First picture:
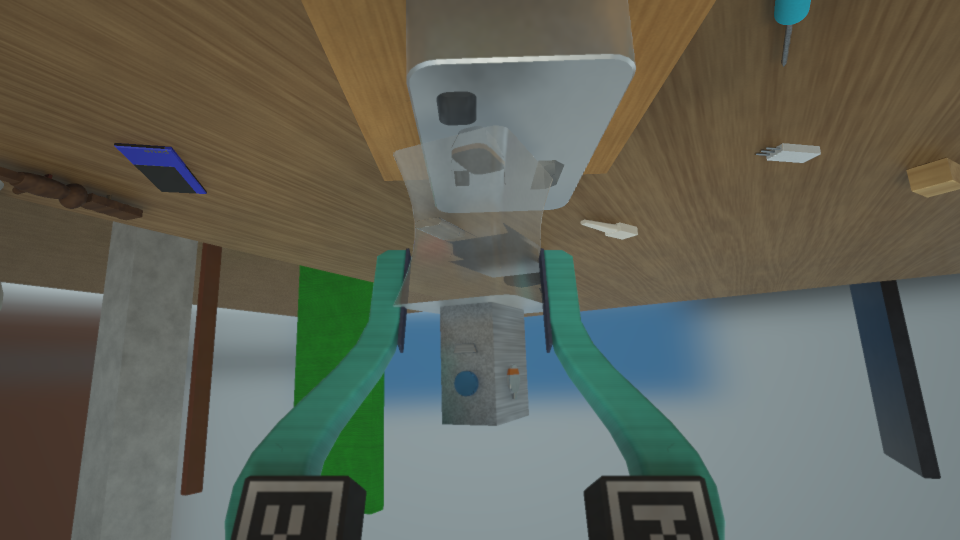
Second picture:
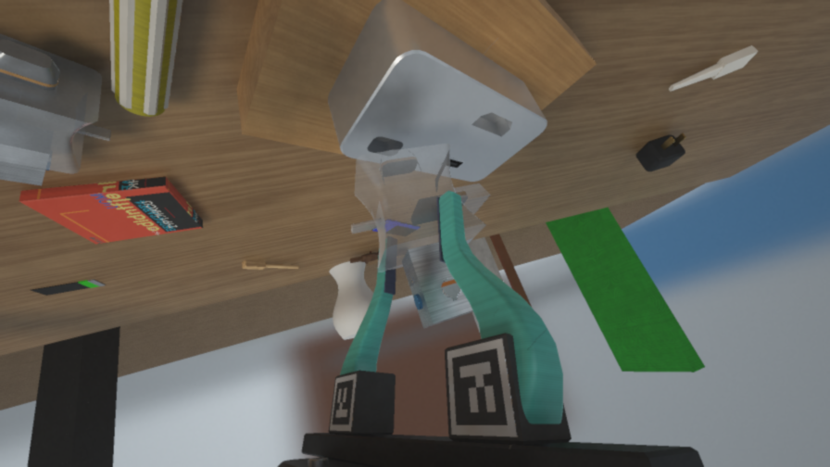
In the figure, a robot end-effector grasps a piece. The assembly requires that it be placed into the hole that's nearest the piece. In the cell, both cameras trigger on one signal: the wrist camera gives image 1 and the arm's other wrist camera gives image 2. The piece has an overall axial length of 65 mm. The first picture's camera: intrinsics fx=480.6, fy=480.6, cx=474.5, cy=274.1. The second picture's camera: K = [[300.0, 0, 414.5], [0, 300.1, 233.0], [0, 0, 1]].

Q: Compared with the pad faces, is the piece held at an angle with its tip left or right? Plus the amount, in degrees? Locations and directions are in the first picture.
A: Left, 2°
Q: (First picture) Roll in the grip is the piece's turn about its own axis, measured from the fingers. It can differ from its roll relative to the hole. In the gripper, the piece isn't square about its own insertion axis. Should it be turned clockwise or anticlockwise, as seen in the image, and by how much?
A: clockwise, 26°
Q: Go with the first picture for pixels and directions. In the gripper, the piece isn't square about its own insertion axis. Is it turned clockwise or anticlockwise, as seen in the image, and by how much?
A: anticlockwise, 26°
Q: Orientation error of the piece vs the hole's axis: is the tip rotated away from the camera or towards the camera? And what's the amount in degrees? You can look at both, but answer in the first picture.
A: Towards, 2°
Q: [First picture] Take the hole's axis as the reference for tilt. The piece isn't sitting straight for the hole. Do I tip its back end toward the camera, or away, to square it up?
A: Toward
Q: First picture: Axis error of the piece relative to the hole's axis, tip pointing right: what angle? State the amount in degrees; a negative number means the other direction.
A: 0
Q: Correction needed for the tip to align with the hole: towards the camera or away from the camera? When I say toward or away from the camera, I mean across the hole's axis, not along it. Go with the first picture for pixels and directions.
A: Away
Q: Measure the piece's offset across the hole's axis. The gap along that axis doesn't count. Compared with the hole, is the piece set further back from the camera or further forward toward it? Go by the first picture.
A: Further forward
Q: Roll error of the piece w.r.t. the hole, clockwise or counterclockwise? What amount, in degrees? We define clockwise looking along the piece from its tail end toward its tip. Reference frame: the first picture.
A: Counterclockwise, 26°
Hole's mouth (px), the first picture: (457, 109)
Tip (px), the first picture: (477, 136)
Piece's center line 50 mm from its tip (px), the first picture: (485, 347)
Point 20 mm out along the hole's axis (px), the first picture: (459, 185)
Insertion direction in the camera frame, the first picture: [-0.04, -0.98, 0.21]
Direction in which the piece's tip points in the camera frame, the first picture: [-0.03, -0.98, 0.18]
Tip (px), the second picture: (394, 154)
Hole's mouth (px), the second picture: (385, 146)
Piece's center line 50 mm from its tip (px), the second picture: (437, 273)
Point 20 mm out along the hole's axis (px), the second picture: (398, 186)
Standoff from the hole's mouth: 8.3 mm
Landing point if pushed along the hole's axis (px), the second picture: (388, 138)
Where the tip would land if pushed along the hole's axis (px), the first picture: (476, 105)
